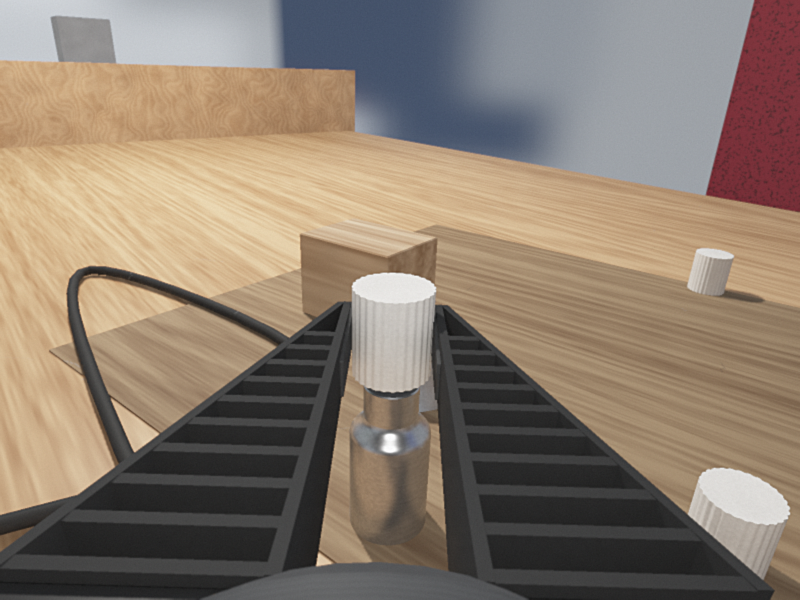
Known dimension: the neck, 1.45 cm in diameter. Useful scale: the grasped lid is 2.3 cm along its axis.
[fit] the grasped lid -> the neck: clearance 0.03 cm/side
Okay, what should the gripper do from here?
It's lined up and straight, so guide it straight on.
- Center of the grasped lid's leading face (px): (391, 371)
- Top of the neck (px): (392, 382)
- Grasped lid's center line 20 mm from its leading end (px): (393, 298)
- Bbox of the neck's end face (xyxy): [363, 368, 420, 398]
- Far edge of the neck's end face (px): (392, 368)
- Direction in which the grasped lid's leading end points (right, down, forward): [-0.04, 0.92, 0.38]
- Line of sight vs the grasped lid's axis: 60°

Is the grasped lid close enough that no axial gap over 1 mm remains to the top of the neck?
No
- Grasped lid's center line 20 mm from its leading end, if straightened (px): (393, 298)
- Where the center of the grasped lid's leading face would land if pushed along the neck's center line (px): (390, 382)
